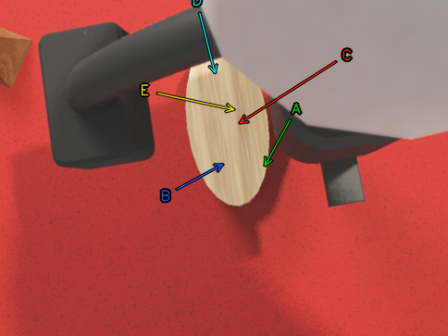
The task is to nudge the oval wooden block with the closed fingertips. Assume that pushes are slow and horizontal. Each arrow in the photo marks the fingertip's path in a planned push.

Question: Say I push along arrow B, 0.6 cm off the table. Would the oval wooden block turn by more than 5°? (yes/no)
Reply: yes
